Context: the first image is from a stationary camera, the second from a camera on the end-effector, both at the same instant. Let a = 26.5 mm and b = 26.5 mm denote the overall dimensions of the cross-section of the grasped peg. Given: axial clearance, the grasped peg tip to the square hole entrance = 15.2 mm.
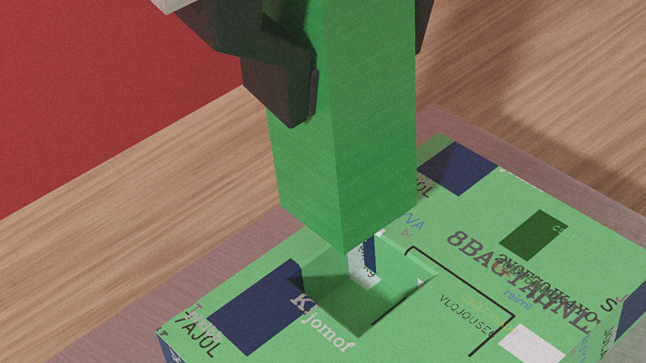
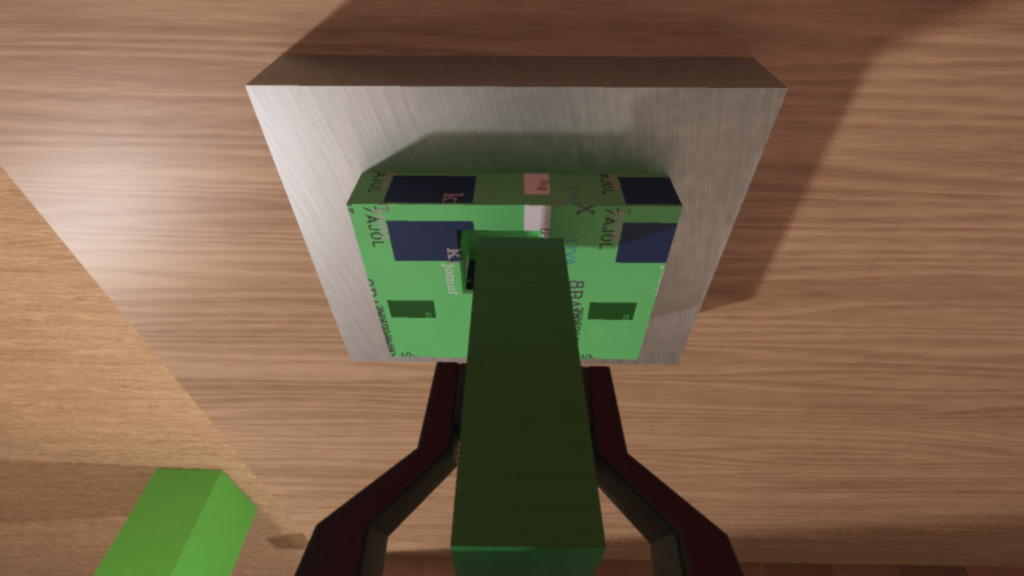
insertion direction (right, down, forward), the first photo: [0.08, 0.74, 0.67]
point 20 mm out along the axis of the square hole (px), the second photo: [499, 302]
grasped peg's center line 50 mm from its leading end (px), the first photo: [335, 50]
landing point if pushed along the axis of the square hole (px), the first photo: [351, 243]
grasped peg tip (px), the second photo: [519, 269]
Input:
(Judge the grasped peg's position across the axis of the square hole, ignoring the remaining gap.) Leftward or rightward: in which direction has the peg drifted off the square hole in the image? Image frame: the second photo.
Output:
Rightward
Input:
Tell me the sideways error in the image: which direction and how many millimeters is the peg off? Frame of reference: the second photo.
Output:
Right, 6.3 mm
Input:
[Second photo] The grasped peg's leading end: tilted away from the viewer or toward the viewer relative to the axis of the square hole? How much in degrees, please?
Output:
away, 1°
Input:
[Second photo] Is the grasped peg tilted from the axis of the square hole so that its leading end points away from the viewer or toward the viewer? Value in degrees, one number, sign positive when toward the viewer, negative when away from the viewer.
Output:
-1
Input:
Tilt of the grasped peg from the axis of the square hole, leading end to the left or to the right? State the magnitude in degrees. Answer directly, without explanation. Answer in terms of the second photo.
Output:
left, 1°
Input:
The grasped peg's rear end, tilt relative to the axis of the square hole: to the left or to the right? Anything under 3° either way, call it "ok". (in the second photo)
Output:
ok
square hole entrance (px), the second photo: [501, 263]
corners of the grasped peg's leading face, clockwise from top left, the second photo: [477, 236], [563, 238], [555, 299], [479, 298]
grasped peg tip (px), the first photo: [348, 205]
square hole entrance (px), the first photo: [359, 274]
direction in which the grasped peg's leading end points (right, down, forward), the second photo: [0.00, -0.68, 0.74]
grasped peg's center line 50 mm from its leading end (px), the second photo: [521, 399]
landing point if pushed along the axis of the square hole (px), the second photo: [519, 241]
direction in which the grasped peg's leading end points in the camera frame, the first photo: [0.08, 0.75, 0.66]
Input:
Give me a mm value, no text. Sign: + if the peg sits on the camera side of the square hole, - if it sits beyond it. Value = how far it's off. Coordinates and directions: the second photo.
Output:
10.4
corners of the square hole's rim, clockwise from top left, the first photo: [286, 276], [361, 222], [434, 273], [358, 334]
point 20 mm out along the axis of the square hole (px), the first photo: [355, 223]
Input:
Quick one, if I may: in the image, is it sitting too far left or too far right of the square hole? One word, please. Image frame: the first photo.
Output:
left
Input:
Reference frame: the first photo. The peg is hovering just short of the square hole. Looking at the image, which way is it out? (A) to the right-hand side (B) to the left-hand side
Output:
B
